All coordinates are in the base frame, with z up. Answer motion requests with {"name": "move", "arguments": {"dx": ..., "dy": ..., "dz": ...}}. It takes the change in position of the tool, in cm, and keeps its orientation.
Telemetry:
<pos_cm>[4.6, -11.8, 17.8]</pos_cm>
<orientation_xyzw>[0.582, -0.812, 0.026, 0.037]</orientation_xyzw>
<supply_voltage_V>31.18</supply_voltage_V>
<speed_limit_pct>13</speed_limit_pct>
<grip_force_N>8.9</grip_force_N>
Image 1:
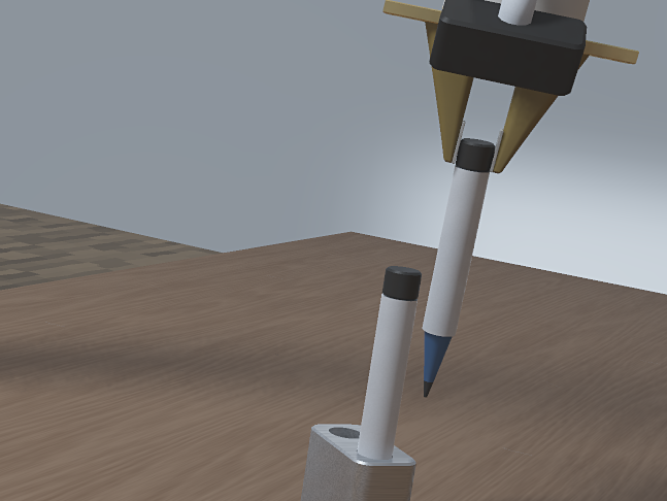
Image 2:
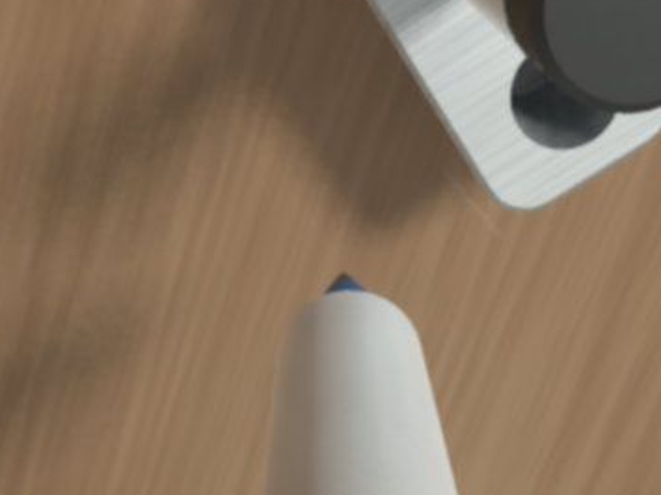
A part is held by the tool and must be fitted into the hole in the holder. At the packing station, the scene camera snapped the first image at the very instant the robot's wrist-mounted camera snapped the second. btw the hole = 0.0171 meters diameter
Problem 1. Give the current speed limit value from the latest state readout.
13%

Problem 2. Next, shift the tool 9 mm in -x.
{"name": "move", "arguments": {"dx": -0.9, "dy": 0.0, "dz": 0.0}}
